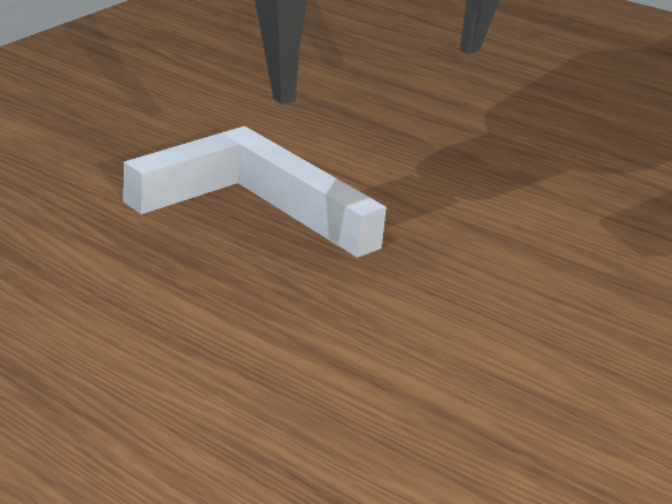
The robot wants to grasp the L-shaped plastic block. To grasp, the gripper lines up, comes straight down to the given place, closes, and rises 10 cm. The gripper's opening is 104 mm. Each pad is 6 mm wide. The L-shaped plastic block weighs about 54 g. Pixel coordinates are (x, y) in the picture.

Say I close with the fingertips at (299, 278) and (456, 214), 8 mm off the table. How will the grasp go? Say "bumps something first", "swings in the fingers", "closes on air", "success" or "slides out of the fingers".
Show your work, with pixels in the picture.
Way in: clear.
Between the pads: nothing. They close 5 mm to the side of it.
Answer: closes on air
